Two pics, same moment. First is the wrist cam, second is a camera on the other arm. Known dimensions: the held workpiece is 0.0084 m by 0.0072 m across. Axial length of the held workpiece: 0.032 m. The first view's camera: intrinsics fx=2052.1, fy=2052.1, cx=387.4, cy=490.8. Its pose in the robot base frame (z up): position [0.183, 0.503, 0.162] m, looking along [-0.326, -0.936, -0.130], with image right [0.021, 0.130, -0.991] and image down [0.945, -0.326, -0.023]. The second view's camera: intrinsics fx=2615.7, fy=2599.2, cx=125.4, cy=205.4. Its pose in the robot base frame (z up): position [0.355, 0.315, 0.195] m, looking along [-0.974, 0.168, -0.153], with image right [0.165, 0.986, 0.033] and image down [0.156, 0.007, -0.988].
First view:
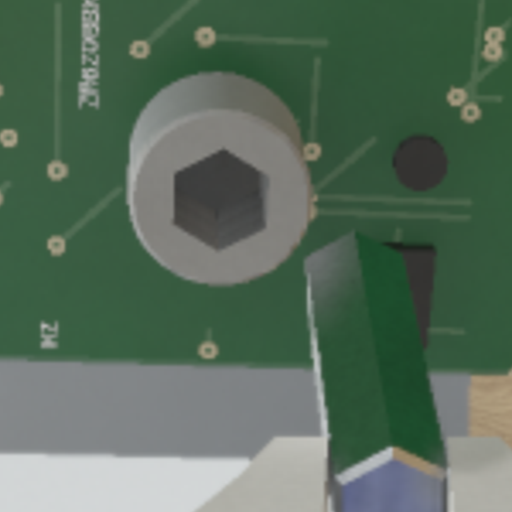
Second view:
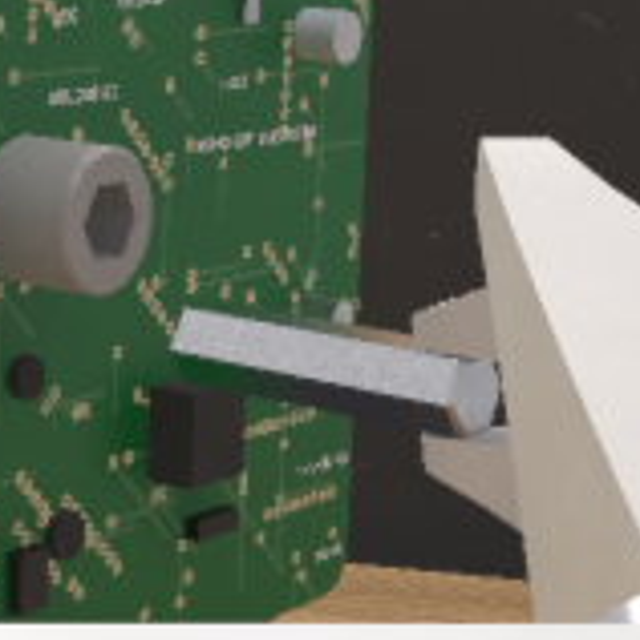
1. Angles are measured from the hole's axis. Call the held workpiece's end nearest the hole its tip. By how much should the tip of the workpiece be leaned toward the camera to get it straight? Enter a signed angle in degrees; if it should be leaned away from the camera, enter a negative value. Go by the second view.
5.4°

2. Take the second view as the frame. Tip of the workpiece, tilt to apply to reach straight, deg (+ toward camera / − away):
5.4°

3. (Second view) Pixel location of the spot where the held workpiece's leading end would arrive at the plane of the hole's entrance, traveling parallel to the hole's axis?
(96,321)

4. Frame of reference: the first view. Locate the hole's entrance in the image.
(221,200)

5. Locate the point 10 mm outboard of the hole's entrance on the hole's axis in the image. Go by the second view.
(194,234)

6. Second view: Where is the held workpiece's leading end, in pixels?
(195,339)

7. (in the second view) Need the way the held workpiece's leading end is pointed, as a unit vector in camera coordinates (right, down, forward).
[-0.74, -0.12, 0.66]

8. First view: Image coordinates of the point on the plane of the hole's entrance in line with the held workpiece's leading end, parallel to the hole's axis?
(340,225)

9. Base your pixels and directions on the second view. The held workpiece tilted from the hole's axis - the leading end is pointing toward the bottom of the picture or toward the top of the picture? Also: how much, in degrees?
0.8 degrees up

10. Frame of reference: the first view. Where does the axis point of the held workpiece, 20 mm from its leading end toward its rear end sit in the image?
(376,410)

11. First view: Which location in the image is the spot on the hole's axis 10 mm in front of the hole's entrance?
(225,244)

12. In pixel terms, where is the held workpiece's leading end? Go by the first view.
(353,277)

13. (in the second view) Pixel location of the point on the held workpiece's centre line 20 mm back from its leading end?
(366,373)

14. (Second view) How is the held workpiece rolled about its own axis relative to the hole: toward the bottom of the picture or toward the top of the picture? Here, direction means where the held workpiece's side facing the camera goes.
down

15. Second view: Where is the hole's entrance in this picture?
(110,221)
